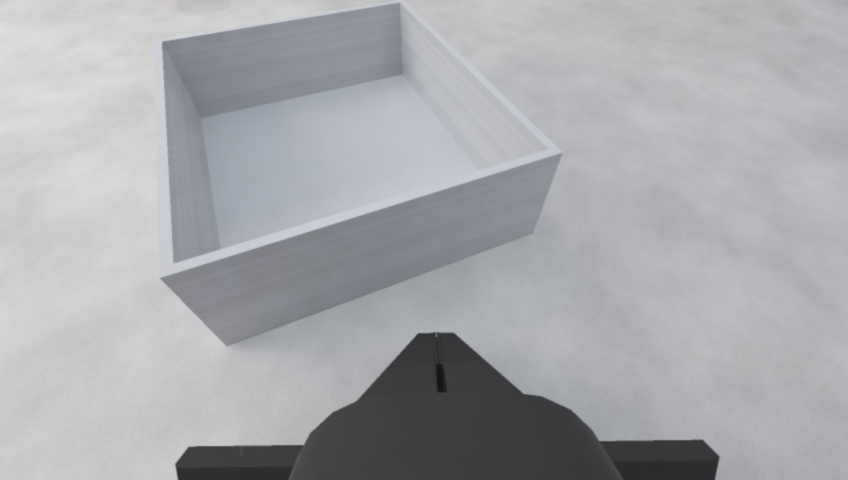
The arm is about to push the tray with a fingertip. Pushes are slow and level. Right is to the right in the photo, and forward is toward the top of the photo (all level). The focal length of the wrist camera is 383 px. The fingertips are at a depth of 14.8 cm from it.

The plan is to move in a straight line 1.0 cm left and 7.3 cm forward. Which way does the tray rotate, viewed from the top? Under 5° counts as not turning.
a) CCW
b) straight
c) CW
a

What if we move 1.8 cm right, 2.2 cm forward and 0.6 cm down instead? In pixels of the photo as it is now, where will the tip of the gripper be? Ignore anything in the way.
[475, 307]

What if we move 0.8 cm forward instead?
[435, 331]

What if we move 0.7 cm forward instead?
[435, 334]
